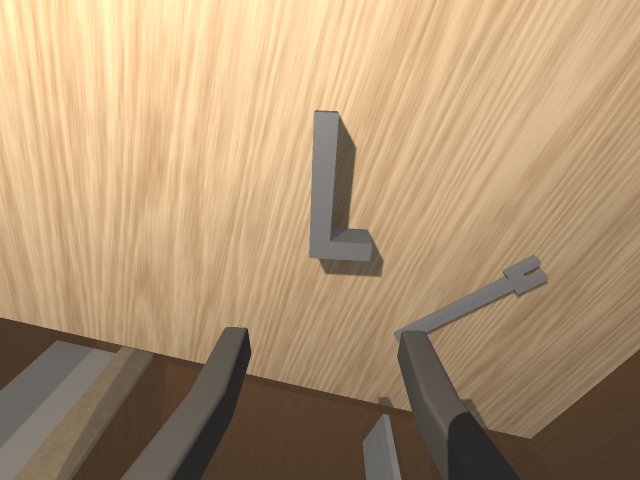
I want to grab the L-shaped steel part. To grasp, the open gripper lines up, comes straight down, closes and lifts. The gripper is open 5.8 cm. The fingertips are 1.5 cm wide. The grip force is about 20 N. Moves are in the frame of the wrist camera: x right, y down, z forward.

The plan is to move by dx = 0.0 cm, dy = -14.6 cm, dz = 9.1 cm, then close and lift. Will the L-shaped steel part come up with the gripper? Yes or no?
No
